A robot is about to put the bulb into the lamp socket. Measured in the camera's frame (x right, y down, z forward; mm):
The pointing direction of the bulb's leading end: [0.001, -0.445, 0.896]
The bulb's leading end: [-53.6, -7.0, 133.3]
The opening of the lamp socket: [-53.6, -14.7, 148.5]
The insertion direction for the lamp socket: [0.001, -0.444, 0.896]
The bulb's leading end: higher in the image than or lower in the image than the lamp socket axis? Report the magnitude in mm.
Lower, 0.1 mm

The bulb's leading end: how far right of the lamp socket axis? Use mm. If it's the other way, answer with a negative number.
0.0

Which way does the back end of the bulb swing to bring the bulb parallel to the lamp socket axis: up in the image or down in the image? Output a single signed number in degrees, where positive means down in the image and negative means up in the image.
-0.1
